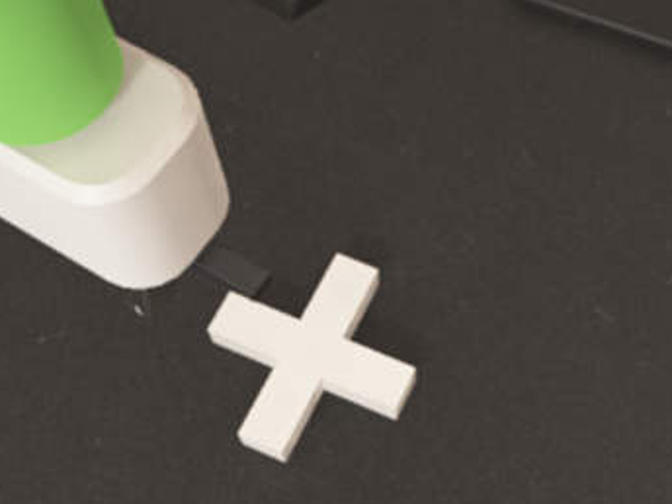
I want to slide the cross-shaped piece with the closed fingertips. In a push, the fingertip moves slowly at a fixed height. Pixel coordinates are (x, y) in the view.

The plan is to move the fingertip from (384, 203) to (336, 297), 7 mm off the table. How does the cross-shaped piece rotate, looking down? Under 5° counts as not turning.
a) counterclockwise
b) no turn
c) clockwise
b
